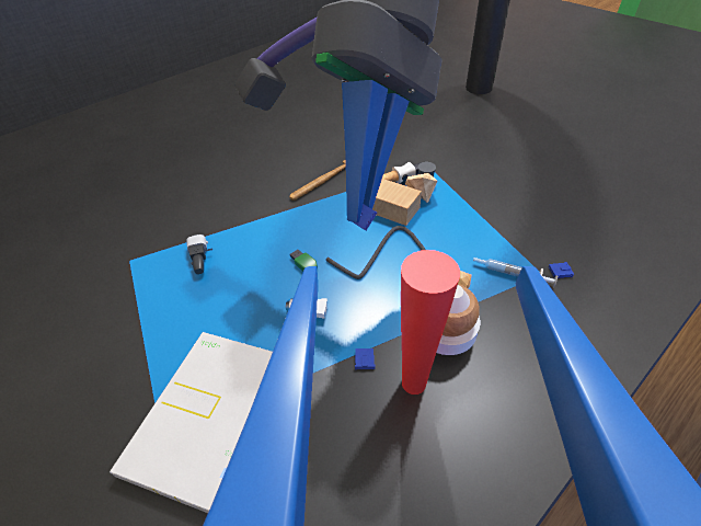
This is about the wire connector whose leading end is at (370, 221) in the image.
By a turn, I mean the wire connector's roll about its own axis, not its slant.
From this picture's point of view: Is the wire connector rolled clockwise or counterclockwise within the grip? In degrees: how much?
Clockwise, 12°
